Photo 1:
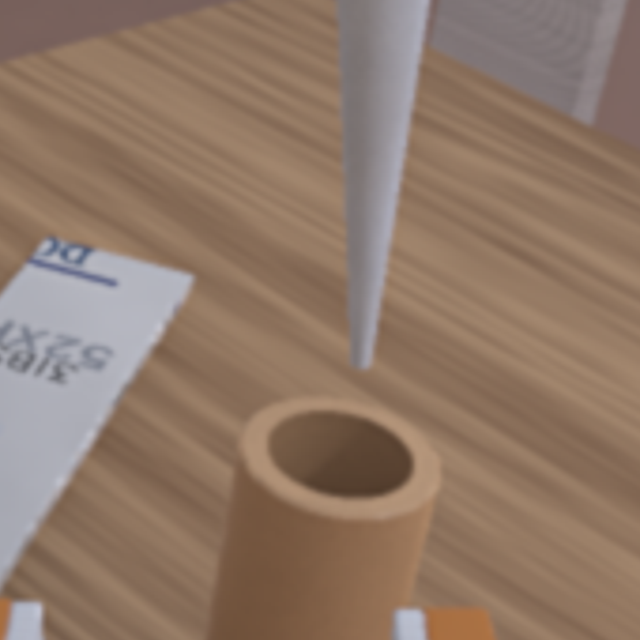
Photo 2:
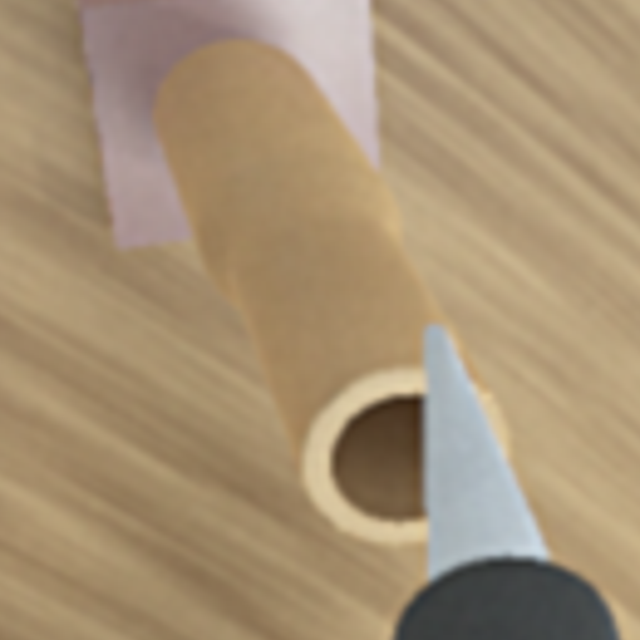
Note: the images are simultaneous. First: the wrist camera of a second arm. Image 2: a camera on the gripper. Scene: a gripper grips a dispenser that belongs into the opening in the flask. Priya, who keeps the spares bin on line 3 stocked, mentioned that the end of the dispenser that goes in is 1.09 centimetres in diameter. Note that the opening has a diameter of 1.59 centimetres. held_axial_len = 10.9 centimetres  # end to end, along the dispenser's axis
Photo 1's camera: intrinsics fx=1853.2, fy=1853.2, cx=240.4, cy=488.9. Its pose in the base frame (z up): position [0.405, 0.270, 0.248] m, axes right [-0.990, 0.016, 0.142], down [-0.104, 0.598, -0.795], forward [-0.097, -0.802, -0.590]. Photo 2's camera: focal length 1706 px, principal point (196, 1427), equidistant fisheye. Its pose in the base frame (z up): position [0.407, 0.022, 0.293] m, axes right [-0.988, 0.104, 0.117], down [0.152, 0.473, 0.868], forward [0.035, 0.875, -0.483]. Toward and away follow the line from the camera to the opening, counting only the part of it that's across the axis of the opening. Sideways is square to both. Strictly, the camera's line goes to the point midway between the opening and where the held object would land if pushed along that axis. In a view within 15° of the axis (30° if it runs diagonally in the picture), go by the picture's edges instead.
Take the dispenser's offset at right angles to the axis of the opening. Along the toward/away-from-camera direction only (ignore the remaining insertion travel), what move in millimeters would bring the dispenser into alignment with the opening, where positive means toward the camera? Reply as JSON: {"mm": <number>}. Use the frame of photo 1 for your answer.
{"mm": 15.5}

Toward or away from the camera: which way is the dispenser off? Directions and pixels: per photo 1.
Away from the camera

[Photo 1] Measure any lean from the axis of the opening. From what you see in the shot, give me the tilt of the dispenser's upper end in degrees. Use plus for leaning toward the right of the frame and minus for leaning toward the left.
-7.3°

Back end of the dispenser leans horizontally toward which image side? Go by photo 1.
Left
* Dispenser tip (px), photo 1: (360, 363)
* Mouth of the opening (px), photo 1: (340, 453)
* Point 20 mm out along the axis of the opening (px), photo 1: (375, 290)
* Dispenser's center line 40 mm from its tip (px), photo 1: (381, 21)
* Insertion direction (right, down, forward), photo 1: [-0.14, 0.80, 0.59]
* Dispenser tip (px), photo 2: (435, 334)
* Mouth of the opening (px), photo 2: (406, 459)
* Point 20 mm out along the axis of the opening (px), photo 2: (451, 558)
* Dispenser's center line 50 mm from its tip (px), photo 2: (497, 611)
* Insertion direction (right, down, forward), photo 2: [-0.12, -0.87, 0.48]
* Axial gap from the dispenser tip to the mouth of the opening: 0.0018 m
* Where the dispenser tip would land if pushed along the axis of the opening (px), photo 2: (430, 326)
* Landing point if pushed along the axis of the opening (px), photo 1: (357, 377)
